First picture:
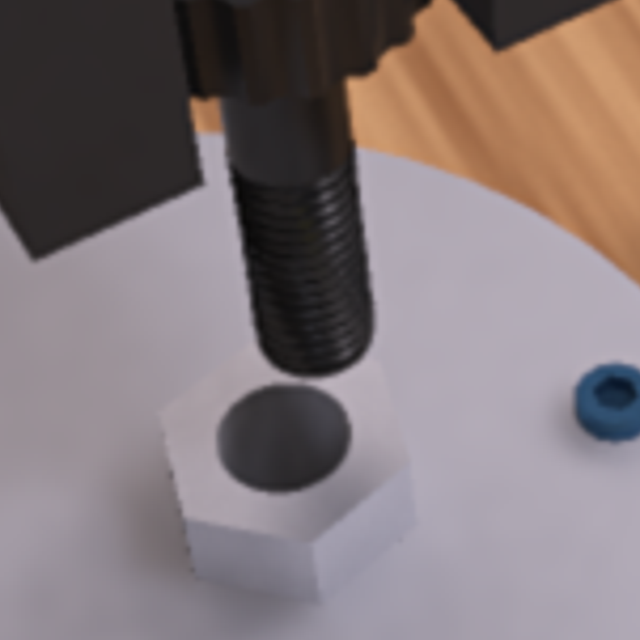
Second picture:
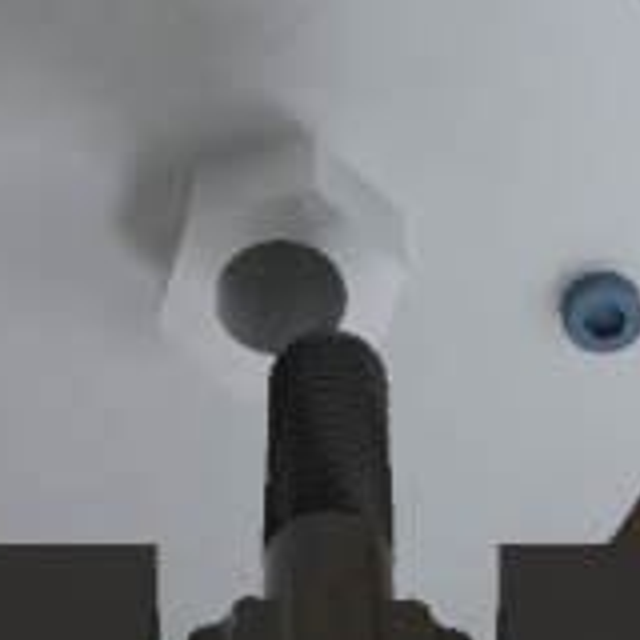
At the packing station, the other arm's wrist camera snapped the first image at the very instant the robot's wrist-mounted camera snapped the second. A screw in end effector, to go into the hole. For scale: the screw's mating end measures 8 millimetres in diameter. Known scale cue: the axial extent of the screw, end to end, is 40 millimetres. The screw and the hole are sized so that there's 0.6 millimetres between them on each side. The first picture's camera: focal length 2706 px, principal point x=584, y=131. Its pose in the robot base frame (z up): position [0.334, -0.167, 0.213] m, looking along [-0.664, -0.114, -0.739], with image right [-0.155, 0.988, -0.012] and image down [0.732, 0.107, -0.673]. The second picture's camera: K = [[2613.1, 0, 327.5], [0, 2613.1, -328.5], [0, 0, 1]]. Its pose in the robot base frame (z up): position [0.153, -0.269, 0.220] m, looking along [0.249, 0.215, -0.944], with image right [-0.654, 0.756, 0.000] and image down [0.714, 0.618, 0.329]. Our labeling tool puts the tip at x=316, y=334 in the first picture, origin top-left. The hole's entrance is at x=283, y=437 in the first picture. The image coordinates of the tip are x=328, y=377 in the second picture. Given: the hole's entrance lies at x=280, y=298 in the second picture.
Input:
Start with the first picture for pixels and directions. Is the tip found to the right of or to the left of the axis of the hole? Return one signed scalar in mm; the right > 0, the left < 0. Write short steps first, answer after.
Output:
Tip at x=316, y=334, hole at x=283, y=437
Gap along the axis ≈ 9.2 mm
Pushed straight in, it lands at x=327, y=417
Its miss has a component of 46.5 px to the right
Scale that way ≈ 14.82 px/mm
Offset = 46.5 / 14.82 = 3.1 mm
=> 3.1
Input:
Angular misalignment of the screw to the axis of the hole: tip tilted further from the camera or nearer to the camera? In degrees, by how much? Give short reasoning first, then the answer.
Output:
If it were straight, the screw would be seen about 39° from end-on
It's seen about 39° from end-on
Its tail end leans 39 - 39 = 0°
=> 0°
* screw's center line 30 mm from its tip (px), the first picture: x=271, y=11
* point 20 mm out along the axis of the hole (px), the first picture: x=253, y=247
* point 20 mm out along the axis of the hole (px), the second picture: x=275, y=478
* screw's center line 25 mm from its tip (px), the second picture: x=328, y=634
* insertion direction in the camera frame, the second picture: [0.00, -0.33, 0.94]
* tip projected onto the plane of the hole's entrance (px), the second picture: x=328, y=300
